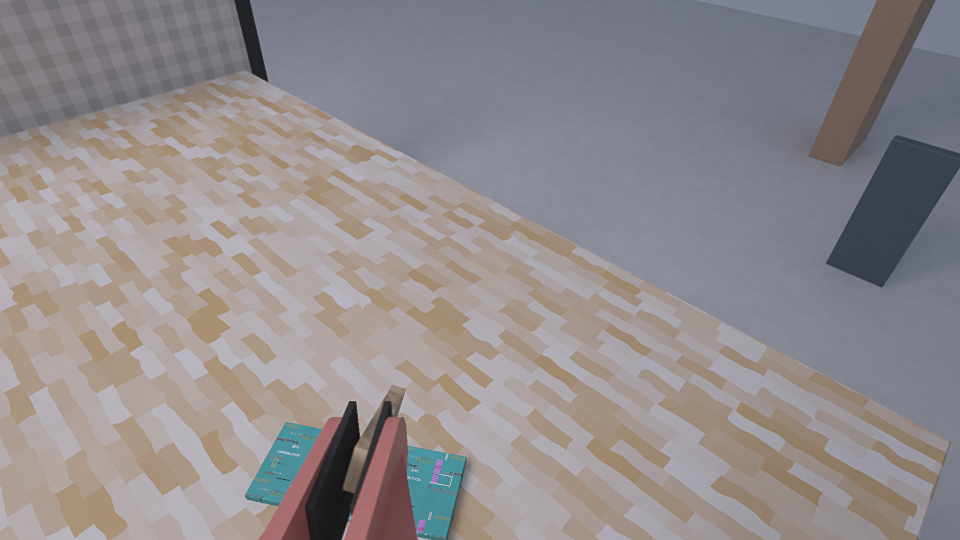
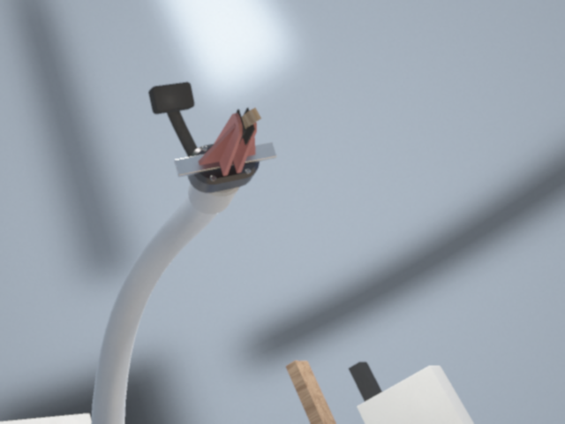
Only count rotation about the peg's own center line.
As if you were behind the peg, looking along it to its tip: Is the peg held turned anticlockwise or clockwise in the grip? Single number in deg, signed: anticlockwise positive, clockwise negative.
-18
